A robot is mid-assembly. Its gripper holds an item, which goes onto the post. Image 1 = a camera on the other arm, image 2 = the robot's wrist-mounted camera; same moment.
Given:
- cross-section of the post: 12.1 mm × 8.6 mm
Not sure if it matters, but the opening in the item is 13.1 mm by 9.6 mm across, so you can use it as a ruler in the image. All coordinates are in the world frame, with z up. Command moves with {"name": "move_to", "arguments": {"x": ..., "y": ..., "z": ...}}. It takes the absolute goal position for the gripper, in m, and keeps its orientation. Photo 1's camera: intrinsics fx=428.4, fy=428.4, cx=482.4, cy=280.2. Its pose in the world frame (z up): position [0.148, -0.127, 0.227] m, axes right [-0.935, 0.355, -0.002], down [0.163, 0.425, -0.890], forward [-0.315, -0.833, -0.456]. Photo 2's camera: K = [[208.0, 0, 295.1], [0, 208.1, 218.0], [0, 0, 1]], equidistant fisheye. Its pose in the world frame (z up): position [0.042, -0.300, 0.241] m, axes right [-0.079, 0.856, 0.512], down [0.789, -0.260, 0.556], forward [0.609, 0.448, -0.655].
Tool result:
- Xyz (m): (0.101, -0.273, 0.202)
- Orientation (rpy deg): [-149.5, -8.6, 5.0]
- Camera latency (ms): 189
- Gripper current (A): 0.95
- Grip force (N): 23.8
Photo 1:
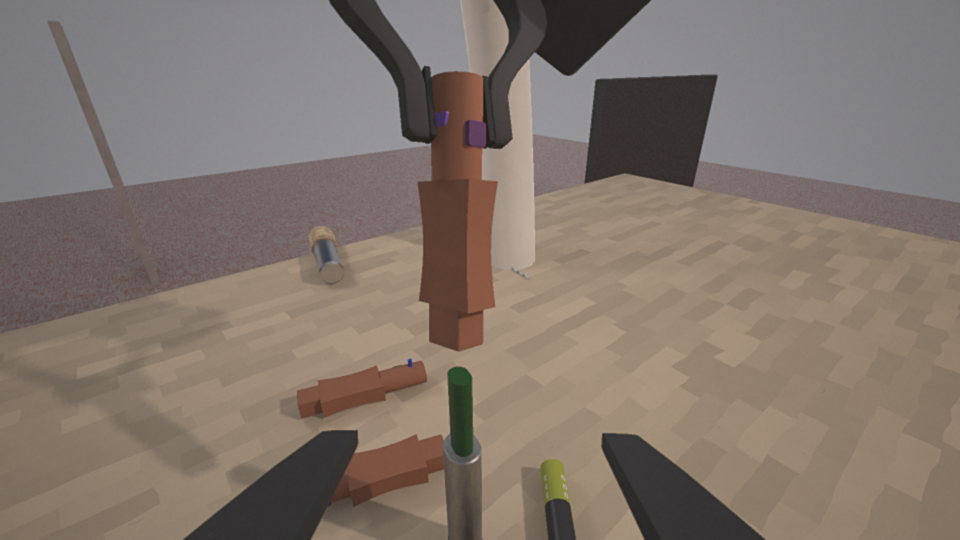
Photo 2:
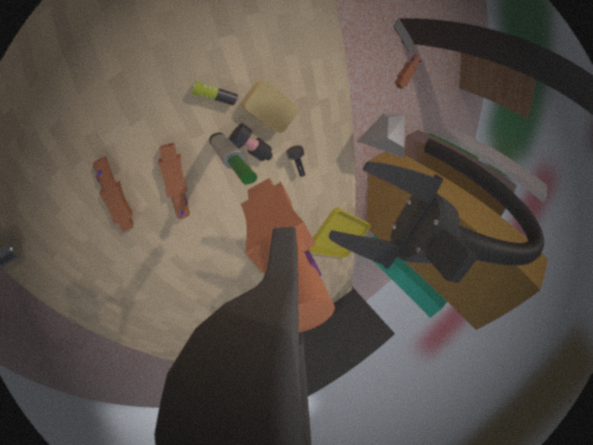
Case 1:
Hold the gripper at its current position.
{"name": "move_to", "arguments": {"x": 0.101, "y": -0.273, "z": 0.202}}
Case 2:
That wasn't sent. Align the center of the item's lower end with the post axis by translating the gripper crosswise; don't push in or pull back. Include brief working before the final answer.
Now at (0.101, -0.273, 0.202)
Move by (-0.002, -0.003, 0.000)
x: 0.101 - 0.002 = 0.099
y: -0.273 - 0.003 = -0.276
z: 0.202 + 0.000 = 0.202
Final answer: {"name": "move_to", "arguments": {"x": 0.099, "y": -0.276, "z": 0.202}}
